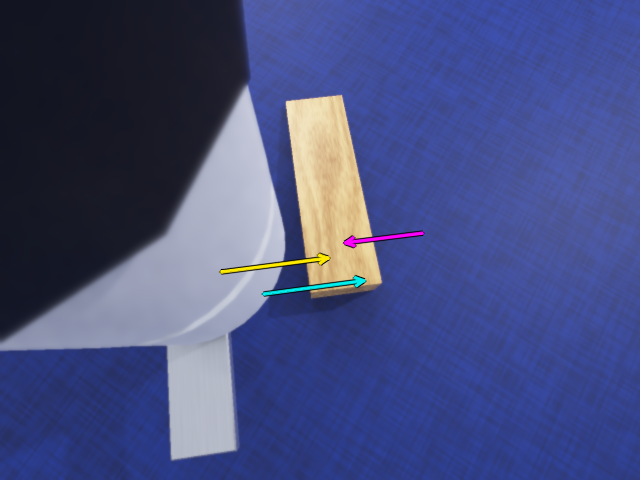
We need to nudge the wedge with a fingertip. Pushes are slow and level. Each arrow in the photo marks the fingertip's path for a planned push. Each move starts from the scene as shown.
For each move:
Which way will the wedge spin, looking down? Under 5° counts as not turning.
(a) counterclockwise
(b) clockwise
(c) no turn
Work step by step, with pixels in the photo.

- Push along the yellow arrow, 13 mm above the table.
Center of mass: (331, 211)
Path: (221, 271) to (327, 258)
Looking along the push, its line passes 25 mm right of the center of mass.
Pushing on the right turns it counterclockwise.
Answer: a

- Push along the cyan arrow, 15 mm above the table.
Center of mass: (331, 211)
Path: (264, 293) to (363, 280)
Looking along the push, its line passes 38 mm right of the center of mass.
Pushing on the right turns it counterclockwise.
Answer: a
